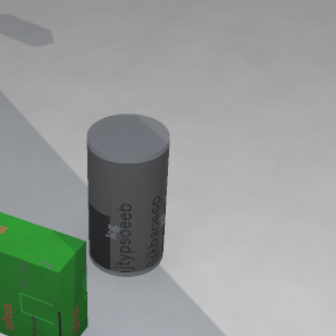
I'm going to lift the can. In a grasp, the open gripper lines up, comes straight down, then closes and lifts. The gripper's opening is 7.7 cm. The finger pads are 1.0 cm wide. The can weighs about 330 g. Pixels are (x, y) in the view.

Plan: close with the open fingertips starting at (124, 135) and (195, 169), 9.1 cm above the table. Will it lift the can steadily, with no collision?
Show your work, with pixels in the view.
Way in: clear.
The fingers overlap it by 3.1 cm from their tips.
They only catch its edge, so the first finger pushes it aside.
Answer: No
